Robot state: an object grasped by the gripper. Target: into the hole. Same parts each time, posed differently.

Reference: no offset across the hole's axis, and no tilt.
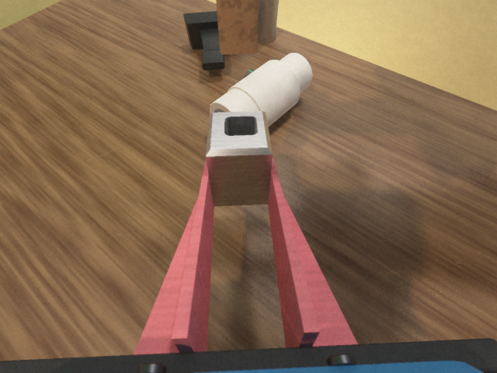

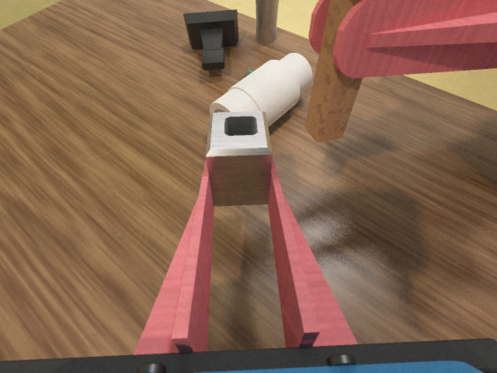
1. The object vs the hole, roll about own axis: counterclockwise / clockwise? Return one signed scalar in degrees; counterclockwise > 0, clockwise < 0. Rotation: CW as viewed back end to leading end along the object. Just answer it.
15
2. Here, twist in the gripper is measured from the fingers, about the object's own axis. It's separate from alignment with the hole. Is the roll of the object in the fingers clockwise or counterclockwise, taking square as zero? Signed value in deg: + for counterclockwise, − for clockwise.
0
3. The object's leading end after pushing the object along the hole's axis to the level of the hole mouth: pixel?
[323, 131]
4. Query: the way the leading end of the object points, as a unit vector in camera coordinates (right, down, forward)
[0.01, 0.64, 0.77]

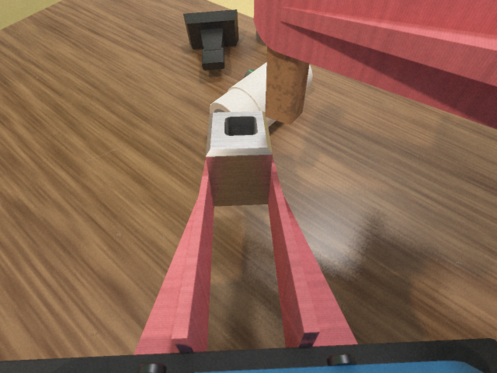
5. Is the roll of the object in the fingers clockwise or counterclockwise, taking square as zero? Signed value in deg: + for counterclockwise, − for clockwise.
-4
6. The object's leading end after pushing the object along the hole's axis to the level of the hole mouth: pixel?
[282, 125]
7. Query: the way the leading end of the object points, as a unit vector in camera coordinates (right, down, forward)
[0.03, 0.68, 0.73]

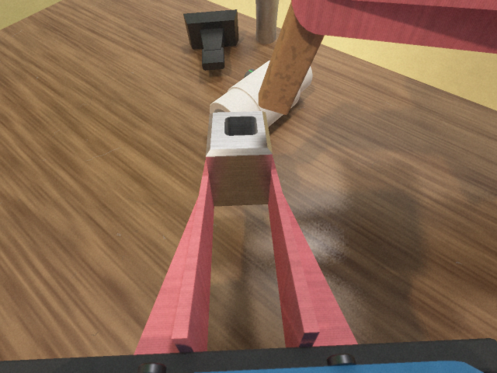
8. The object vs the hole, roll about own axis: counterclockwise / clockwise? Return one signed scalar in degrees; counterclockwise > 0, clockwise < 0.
-4
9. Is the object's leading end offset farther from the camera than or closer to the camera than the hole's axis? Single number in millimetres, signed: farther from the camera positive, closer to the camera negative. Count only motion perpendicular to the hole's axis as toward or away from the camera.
1
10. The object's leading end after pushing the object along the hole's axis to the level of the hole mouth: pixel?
[271, 124]
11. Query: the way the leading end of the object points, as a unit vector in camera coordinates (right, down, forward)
[-0.29, 0.65, 0.70]

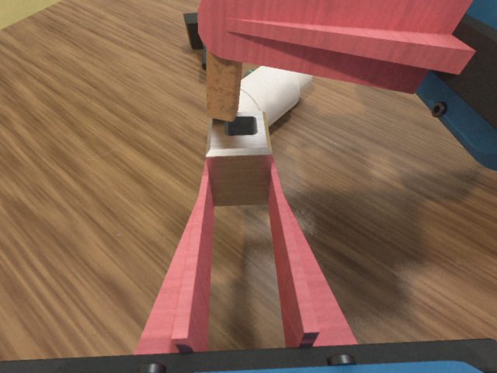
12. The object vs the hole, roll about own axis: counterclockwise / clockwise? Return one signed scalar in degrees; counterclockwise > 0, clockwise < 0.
-13
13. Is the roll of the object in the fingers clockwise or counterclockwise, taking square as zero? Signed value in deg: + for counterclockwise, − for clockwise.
-13
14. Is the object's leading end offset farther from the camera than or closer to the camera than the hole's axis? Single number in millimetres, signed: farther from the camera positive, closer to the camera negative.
8
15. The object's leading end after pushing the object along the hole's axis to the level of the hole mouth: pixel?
[223, 114]
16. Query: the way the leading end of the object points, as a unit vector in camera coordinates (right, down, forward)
[-0.10, 0.65, 0.75]

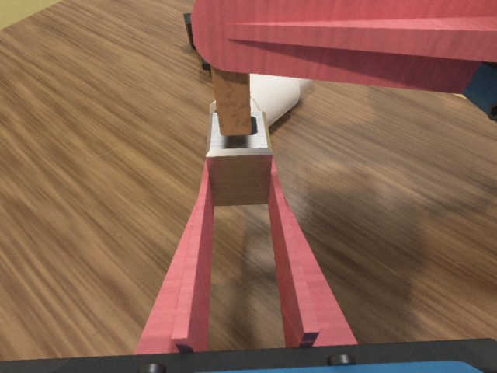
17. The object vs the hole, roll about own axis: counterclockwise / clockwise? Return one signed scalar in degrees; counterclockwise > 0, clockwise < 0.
-1
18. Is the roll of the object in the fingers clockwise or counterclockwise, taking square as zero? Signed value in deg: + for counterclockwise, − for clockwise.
0
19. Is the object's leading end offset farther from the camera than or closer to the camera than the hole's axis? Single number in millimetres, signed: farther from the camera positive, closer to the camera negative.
-5
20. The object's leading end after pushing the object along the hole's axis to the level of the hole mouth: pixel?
[236, 133]
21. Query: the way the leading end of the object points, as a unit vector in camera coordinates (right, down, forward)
[0.04, 0.63, 0.78]

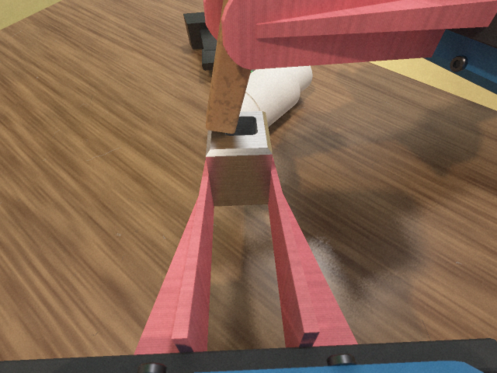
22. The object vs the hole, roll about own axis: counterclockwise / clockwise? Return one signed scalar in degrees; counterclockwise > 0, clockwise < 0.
2
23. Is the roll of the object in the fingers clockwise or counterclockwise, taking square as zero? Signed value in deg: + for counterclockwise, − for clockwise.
-16
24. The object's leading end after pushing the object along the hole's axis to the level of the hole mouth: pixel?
[220, 126]
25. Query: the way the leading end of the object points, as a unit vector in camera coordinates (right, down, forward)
[-0.23, 0.62, 0.75]

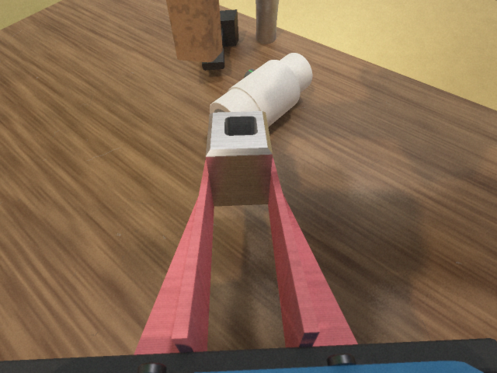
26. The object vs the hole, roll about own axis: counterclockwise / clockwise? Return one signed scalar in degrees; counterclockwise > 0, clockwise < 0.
-17
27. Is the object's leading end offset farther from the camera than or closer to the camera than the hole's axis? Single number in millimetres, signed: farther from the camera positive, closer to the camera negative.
-3
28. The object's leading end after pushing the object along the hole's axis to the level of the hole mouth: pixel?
[210, 132]
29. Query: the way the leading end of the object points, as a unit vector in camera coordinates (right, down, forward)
[0.02, 0.70, 0.71]
